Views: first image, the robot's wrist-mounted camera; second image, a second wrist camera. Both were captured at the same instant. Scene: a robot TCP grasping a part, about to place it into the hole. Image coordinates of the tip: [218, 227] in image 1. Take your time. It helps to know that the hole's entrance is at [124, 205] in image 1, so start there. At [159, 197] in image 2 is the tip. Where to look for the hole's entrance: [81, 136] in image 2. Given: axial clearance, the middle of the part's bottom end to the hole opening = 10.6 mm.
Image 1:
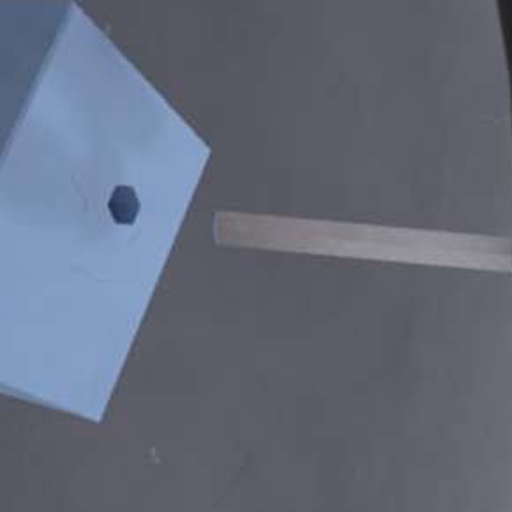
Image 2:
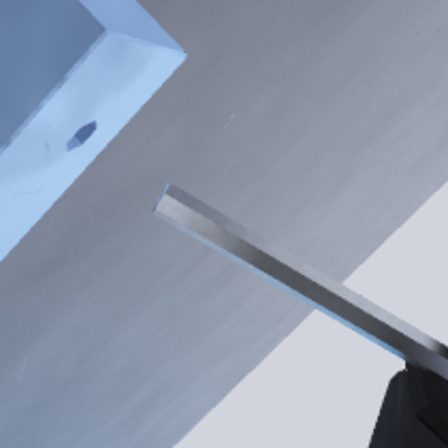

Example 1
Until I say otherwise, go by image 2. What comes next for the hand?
Swing the part's rear end 17° left and 15° closer to the camera, pivoting on its tip. Shift the part 0.17 cm left and 0.32 cm closer to the camera. Then push it straight in.
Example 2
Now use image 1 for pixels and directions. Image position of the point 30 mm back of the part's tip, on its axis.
[480, 252]
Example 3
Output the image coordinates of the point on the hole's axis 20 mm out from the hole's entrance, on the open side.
[269, 228]
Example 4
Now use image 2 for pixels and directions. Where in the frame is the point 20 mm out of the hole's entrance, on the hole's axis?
[200, 261]
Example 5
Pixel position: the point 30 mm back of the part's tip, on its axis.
[376, 324]
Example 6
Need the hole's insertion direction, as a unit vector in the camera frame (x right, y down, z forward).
[-0.69, -0.72, 0.08]
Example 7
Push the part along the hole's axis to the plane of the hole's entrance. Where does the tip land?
[98, 132]
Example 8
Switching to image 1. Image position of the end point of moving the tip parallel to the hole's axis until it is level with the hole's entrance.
[146, 216]
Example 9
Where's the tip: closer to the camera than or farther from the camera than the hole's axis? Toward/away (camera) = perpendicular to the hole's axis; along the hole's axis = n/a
Farther
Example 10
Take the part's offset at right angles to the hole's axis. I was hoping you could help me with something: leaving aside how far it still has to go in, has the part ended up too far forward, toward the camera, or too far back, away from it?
back
